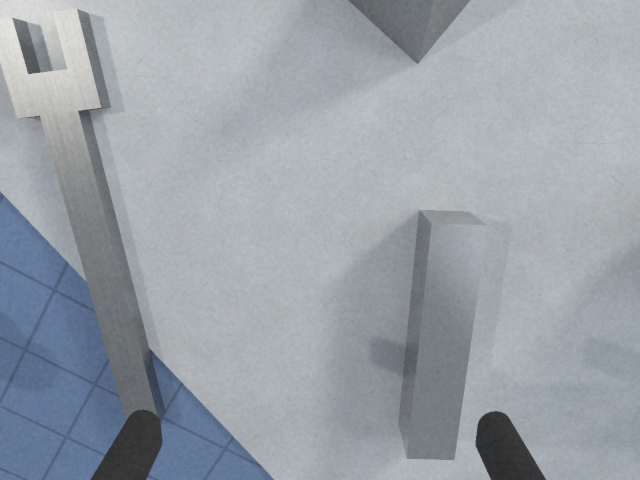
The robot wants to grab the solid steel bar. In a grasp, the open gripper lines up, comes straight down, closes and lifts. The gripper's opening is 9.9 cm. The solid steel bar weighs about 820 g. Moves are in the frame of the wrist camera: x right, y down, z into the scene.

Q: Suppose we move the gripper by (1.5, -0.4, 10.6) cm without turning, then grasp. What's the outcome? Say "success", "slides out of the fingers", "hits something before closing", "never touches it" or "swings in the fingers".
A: hits something before closing

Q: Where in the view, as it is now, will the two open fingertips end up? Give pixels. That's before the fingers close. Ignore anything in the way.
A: (256, 341) and (437, 342)
